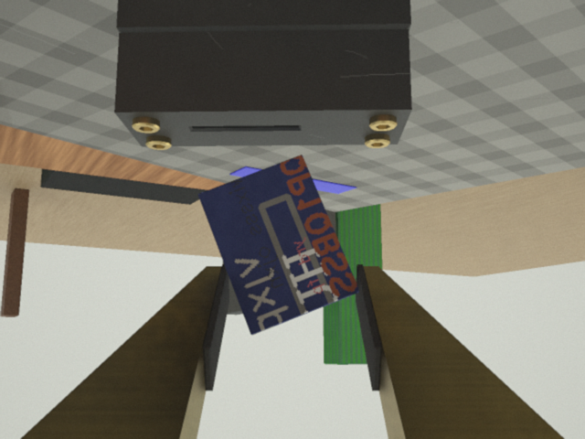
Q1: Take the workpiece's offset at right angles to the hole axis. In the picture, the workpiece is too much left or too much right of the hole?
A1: Too much right
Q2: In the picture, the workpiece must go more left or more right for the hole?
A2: More left
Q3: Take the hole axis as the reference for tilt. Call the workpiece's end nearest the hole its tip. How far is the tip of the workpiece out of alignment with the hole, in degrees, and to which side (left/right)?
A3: 21.5 degrees, left
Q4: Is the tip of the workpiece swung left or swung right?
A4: It's swung left.
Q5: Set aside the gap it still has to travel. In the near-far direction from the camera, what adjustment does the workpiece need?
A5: Move it farther from the camera.
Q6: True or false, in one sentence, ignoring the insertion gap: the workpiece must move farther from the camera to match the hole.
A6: True, it must move farther from the camera.
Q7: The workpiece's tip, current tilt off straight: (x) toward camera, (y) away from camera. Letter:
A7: y
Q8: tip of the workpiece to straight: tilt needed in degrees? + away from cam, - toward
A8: -3.6°
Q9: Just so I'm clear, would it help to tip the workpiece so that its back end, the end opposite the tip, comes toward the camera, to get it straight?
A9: No
